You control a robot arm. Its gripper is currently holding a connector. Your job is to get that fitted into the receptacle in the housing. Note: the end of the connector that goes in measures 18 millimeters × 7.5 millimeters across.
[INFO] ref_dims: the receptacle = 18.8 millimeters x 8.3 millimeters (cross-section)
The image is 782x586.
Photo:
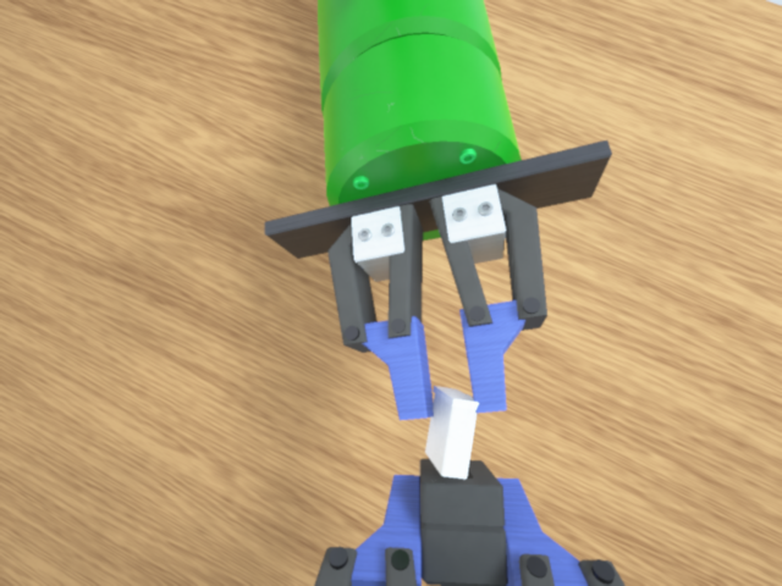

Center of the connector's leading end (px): (444, 465)
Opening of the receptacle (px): (455, 470)
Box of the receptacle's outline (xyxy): [440, 462, 474, 478]
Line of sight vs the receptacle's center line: 78°
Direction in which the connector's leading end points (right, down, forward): [-0.18, 0.98, -0.09]
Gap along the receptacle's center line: 2.3 mm
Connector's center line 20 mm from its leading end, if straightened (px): (443, 395)
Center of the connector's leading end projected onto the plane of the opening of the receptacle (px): (444, 473)
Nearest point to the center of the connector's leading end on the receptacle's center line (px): (455, 461)
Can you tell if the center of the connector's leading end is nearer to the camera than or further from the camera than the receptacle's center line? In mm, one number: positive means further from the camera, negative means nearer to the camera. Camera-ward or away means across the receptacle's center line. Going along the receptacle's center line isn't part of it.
-5.0
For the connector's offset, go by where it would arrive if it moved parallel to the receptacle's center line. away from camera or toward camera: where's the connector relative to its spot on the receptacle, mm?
toward camera, 5.0 mm
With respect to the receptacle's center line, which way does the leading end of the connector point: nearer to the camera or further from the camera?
Further
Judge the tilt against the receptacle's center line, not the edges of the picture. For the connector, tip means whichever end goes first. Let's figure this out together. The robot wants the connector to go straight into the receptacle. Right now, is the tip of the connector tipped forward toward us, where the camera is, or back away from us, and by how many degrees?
Back away from us, 6 degrees.
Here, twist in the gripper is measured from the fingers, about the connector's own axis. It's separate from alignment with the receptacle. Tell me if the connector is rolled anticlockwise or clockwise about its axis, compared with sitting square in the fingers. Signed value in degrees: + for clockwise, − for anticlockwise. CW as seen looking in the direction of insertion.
-24
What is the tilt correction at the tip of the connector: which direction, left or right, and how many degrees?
Right, 10°
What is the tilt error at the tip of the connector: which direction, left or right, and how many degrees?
Left, 10°
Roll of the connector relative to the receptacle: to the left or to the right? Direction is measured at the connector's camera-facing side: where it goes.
Right
